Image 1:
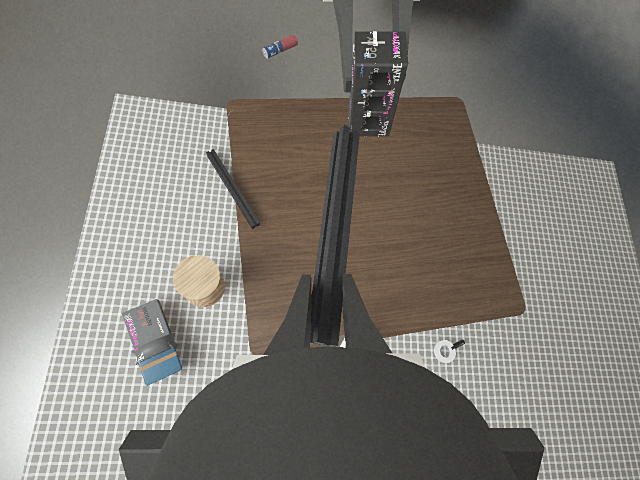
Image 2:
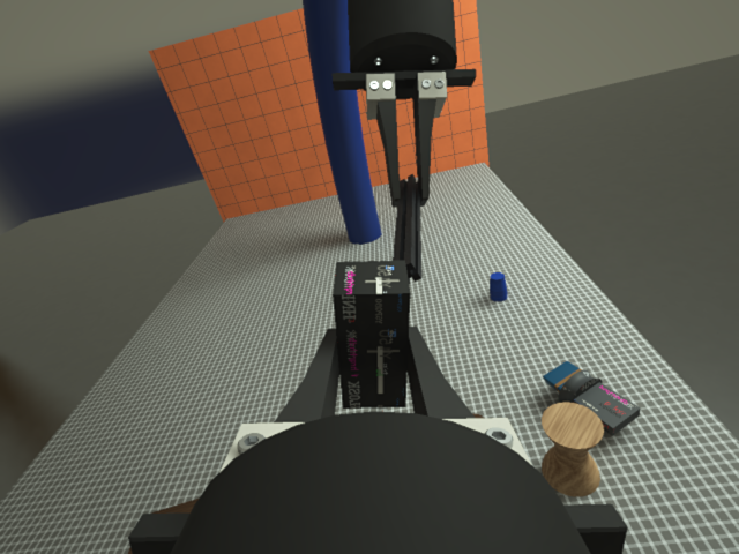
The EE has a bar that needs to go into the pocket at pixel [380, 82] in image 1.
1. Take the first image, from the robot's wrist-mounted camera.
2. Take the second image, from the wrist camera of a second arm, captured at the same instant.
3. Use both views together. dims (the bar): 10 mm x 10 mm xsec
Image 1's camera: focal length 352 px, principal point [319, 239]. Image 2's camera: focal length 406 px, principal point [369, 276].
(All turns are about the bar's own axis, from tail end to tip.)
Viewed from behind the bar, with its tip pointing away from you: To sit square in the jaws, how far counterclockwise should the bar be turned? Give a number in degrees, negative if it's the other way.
31.4

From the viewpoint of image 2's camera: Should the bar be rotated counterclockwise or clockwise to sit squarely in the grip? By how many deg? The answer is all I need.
Clockwise, 31.4°

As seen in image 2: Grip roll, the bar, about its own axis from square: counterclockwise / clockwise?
Counterclockwise
